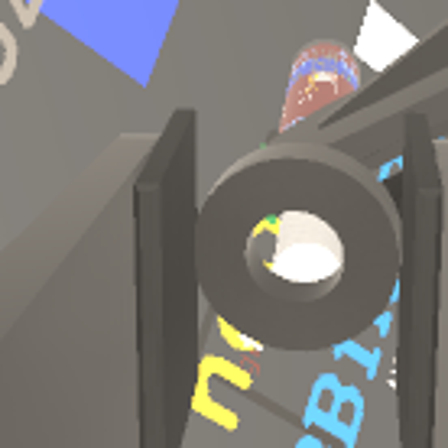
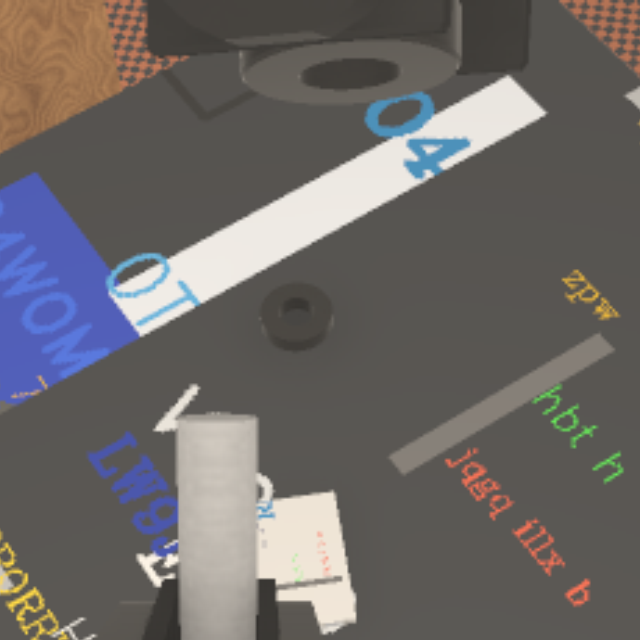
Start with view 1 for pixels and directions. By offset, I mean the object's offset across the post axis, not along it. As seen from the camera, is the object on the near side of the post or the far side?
near
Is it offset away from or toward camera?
Toward
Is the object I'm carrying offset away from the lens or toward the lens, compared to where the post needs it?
It's offset toward the lens.
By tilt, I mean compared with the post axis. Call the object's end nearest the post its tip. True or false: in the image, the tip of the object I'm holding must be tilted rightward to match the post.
False
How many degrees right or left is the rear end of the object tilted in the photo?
5.6° left.
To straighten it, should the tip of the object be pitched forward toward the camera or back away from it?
The tip should be pitched back away from the camera.
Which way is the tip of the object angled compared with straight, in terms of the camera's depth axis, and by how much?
Toward the camera, 6.0°
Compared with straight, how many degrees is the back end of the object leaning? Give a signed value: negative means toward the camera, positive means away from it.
+6.0°
